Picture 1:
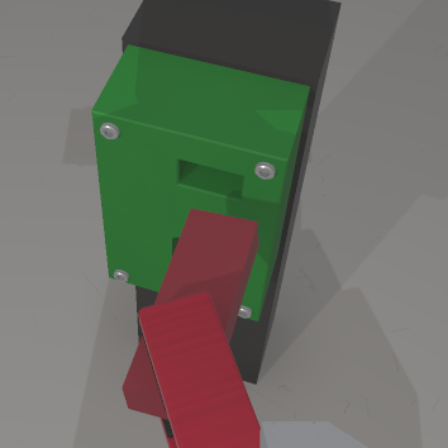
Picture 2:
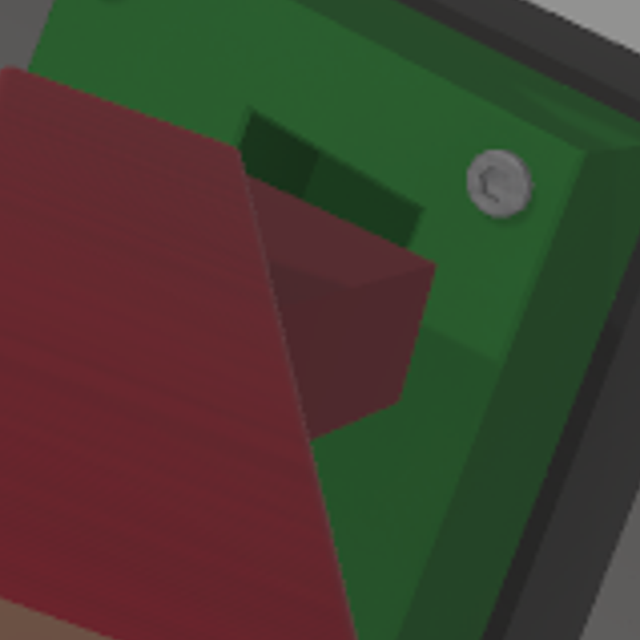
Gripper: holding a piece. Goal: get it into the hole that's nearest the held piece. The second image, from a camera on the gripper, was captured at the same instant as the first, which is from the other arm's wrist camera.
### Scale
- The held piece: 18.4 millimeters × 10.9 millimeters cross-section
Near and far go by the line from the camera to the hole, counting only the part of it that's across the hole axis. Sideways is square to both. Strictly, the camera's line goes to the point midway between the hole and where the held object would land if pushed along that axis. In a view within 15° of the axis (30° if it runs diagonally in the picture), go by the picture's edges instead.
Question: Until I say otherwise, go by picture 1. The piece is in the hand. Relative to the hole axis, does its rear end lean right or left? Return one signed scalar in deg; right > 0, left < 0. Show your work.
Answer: Tip at [225, 227]
50 mm back along its center line: [165, 400]
If it were straight, that would be at [165, 400]
The difference has a component of 0.7 px right
At about 4.42 px/mm, that's 0.7 / 4.42 = 0.2 mm
Its rear end leans asin(0.2 / 50) = 0° that way
So: 0

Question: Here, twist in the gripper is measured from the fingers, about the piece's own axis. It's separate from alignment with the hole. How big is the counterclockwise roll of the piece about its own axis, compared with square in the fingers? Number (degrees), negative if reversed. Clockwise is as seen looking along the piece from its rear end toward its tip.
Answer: +4

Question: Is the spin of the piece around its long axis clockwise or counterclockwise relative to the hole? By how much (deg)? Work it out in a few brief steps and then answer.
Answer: Across its tip, its midline runs from [192, 220] to [258, 234]
Matched to the hole, that would run from [192, 218] to [258, 236]
So it's rolled about 6° counterclockwise
So: 6° counterclockwise

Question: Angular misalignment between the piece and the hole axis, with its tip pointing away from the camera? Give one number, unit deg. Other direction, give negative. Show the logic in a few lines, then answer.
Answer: Tip at [225, 227]
50 mm back along its center line: [165, 400]
If it were straight, that would be at [165, 400]
The difference has a component of 0.4 px farther from the camera
At about 1.7 px/mm, that's 0.4 / 1.7 = 0.2 mm
Its rear end leans asin(0.2 / 50) = 0° that way
So: 0

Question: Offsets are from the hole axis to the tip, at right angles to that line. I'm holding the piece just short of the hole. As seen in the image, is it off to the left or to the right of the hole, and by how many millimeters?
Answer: To the right, 8.3 mm
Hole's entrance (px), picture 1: [209, 180]
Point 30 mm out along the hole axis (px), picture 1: [176, 267]
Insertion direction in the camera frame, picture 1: [0.31, -0.70, 0.64]
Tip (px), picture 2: [316, 282]
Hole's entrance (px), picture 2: [308, 217]
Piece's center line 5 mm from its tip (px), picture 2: [288, 289]
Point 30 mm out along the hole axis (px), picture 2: [130, 247]
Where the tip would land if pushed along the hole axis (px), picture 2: [387, 264]
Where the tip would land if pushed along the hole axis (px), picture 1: [238, 188]
